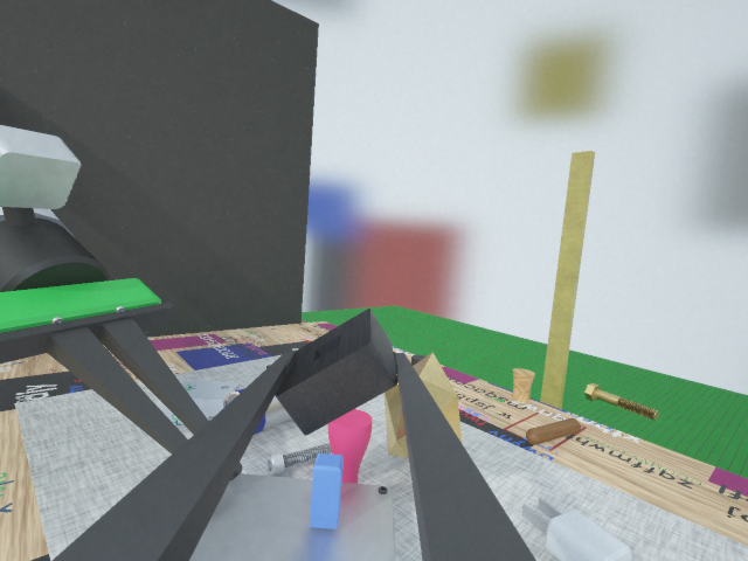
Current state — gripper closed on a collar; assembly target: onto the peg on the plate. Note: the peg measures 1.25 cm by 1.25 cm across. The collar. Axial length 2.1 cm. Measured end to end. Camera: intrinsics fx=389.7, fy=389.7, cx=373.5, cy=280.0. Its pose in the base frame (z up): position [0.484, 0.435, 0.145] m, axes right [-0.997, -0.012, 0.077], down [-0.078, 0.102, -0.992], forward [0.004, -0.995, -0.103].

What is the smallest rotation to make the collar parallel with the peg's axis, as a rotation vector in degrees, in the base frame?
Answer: [8, -35, 0]
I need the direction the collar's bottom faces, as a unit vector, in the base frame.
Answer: [-0.58, -0.13, -0.81]
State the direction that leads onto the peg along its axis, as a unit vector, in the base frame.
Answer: [0.00, 0.00, -1.00]
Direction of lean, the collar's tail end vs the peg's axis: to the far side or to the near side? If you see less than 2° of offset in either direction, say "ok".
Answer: Near side
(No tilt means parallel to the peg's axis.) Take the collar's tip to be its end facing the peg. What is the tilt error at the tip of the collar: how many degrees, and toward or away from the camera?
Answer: 6° away from the camera
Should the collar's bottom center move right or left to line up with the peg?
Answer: Left
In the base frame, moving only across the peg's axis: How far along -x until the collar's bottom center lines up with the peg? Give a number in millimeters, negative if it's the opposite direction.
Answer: -8
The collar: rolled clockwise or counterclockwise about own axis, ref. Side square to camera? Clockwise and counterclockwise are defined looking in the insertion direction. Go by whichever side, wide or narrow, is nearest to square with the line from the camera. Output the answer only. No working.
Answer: Clockwise
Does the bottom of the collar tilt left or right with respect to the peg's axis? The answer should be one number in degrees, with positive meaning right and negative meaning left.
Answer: 36
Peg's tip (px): (329, 460)
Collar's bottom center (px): (352, 384)
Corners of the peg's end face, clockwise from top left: (319, 453), (341, 454), (338, 467), (316, 465)
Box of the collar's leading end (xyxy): [303, 341, 399, 437]
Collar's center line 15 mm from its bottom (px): (334, 357)
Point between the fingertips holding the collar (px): (344, 356)
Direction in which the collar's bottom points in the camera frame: [0.52, 0.83, 0.21]
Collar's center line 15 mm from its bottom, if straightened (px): (354, 351)
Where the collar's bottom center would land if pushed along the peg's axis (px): (346, 463)
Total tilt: 36°
